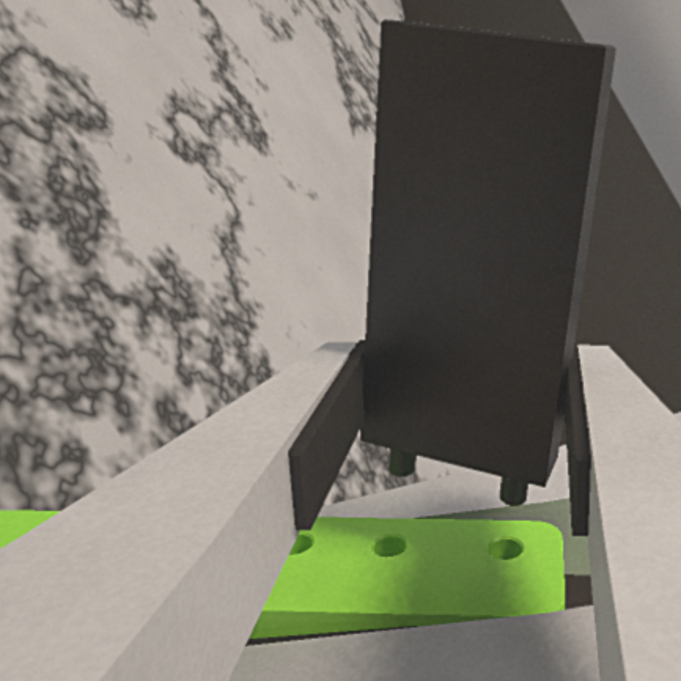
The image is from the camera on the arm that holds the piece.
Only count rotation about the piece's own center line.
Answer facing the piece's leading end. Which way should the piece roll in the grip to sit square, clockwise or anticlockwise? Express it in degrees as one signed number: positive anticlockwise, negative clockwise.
-13
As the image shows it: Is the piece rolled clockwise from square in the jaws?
Yes
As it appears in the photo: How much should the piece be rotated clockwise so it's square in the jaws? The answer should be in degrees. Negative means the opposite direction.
-13
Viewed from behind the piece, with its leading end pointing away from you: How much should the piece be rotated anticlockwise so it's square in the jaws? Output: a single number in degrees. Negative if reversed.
13
